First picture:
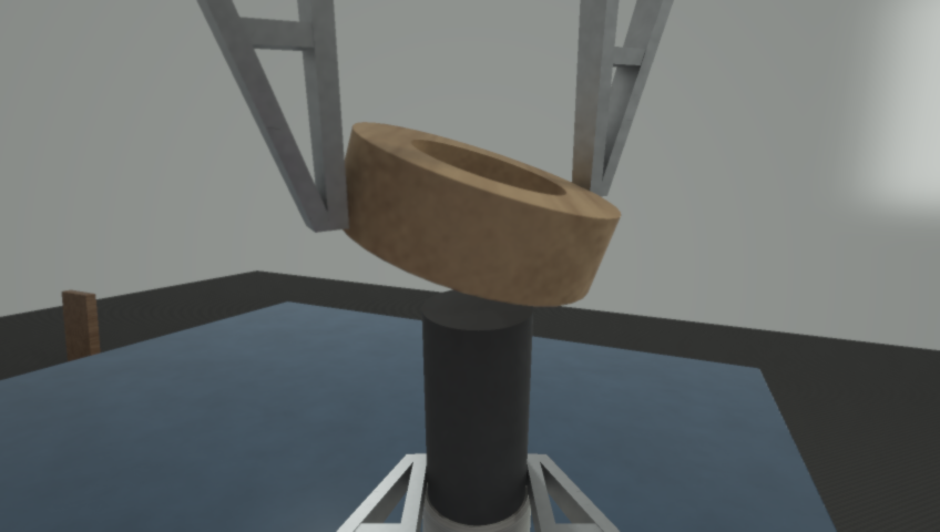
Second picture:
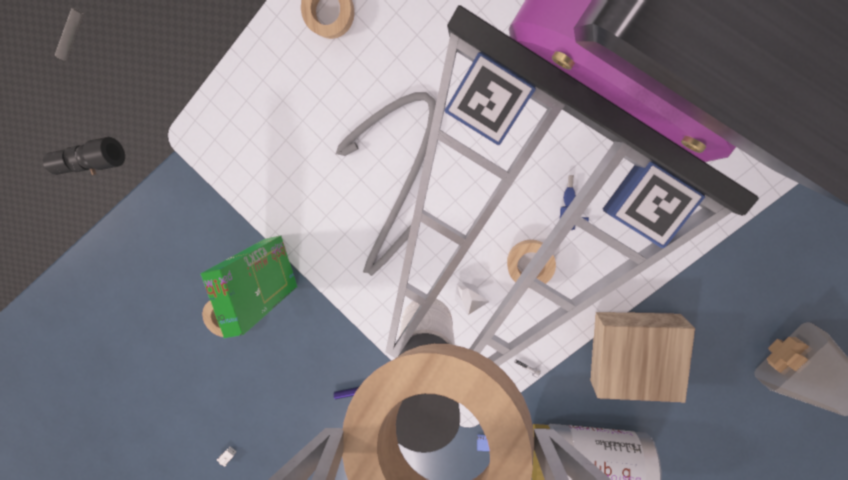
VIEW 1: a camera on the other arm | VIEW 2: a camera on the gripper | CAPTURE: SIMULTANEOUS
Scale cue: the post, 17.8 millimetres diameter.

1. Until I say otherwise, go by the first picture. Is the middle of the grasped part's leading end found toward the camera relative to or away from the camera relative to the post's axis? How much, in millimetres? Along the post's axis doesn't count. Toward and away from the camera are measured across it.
toward, 5.8 mm
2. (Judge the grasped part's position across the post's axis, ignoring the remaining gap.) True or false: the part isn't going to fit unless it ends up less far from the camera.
False
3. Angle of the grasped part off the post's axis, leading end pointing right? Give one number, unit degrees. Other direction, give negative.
-17.6
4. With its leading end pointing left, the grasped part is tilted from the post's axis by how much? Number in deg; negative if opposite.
17.6
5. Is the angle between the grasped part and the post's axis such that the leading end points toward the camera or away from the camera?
away
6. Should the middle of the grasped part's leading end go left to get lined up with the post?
no
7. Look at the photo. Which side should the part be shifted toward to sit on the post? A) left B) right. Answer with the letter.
B
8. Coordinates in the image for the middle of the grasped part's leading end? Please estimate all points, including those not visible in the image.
[464, 243]
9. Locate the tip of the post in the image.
[477, 306]
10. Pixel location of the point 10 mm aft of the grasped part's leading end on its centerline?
[486, 175]
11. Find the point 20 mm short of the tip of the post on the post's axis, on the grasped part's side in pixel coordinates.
[478, 181]
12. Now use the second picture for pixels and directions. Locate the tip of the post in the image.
[423, 418]
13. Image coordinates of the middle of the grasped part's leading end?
[444, 431]
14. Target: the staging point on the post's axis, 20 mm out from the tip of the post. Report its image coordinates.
[421, 471]
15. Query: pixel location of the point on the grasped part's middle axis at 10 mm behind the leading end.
[433, 449]
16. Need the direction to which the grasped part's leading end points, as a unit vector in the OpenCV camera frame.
[0.26, 0.05, 0.96]
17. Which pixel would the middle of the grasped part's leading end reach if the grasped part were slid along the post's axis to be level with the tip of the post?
[443, 403]
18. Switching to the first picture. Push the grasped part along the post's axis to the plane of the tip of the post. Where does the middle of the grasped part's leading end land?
[464, 321]
